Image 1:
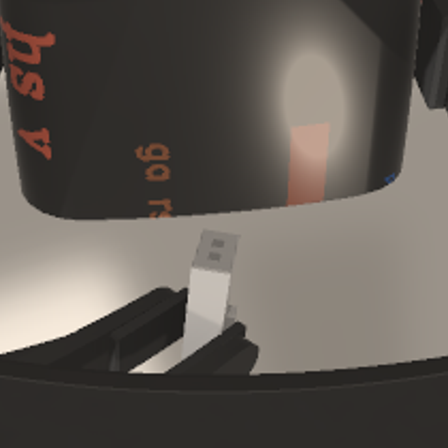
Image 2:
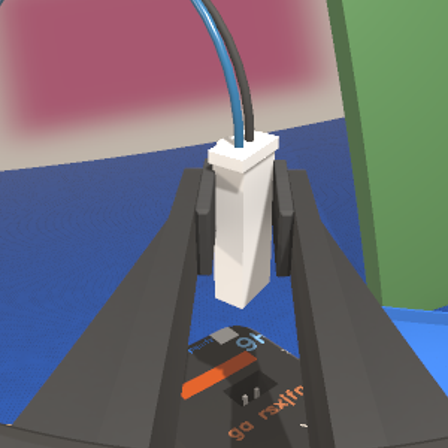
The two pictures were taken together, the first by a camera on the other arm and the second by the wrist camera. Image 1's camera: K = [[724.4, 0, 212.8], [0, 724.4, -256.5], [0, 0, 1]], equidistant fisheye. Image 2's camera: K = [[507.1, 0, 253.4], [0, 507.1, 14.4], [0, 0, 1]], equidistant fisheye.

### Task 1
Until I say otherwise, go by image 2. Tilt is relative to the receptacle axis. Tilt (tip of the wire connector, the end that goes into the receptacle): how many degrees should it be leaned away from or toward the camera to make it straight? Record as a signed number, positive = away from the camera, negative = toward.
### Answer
-4°
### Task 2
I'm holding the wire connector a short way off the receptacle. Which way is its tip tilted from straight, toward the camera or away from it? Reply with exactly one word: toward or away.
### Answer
away
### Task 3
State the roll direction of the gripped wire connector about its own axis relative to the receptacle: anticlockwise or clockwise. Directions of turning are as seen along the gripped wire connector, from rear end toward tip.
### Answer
anticlockwise
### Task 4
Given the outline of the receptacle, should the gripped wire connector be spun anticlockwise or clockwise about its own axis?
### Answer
clockwise
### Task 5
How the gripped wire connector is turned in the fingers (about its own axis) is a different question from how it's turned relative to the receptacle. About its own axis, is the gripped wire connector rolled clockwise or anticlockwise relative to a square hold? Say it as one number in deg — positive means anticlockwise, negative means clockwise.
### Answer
-32
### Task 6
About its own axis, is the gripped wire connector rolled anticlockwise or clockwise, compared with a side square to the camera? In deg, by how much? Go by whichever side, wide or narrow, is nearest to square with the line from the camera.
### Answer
32° clockwise
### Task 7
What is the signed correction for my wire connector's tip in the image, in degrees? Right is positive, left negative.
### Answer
3°
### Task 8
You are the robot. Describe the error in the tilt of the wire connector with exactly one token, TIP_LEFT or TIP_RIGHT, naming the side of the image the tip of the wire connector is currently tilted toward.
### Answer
TIP_LEFT
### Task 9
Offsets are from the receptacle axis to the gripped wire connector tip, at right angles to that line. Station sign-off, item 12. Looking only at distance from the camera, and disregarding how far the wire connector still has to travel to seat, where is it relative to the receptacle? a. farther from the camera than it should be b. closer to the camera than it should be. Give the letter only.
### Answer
a
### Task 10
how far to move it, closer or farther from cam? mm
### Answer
closer, 1 mm
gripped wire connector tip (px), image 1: (216, 249)
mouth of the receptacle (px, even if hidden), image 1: (207, 120)
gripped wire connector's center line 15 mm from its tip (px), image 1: (208, 314)
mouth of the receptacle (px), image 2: (250, 387)
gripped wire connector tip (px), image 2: (242, 291)
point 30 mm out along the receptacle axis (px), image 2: (242, 270)
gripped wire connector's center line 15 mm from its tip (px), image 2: (243, 221)
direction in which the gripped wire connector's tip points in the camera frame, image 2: [-0.02, 0.99, 0.16]
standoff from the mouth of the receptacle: 24 mm
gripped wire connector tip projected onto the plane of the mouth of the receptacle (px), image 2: (249, 383)
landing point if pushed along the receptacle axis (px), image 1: (216, 116)
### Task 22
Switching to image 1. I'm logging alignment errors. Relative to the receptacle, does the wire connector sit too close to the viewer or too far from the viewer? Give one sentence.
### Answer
It sits too far from the viewer.
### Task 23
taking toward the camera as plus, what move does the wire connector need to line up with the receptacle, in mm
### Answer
+1 mm
